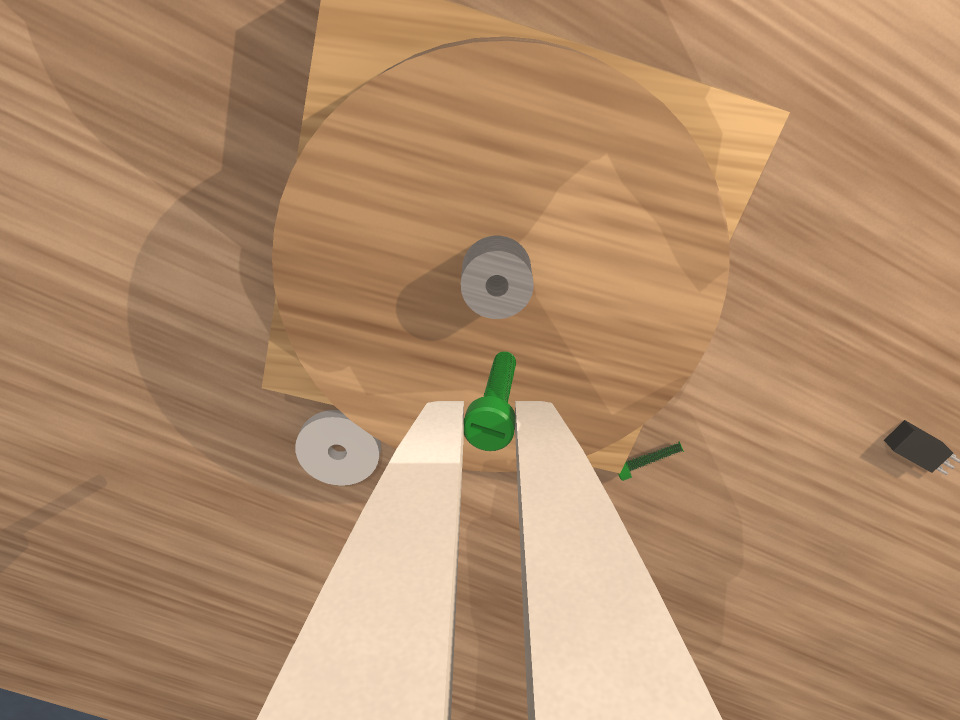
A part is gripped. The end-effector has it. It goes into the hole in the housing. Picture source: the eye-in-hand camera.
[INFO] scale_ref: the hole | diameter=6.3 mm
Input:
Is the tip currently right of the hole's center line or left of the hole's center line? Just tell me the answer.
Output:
right
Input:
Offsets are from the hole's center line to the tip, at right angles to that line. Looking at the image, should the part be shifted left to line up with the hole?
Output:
Yes
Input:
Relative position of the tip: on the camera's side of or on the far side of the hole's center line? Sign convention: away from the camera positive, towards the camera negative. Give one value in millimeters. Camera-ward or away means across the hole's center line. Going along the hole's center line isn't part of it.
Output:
+0.8
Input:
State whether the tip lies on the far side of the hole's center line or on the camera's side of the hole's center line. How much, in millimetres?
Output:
far side, 0.8 mm
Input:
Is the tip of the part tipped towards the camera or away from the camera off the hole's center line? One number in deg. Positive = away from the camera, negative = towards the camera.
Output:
+0.9
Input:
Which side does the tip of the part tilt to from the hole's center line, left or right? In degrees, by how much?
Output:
right, 7.7°
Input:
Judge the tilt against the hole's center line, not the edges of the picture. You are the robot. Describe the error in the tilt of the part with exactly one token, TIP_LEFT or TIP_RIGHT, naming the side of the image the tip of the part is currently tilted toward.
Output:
TIP_RIGHT
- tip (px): [505, 361]
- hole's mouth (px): [497, 285]
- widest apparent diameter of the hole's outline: 23 px
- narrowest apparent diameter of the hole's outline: 21 px
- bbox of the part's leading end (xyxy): [494, 351, 516, 370]
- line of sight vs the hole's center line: 21.8°
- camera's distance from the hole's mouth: 18.4 cm
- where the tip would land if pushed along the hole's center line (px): [502, 288]
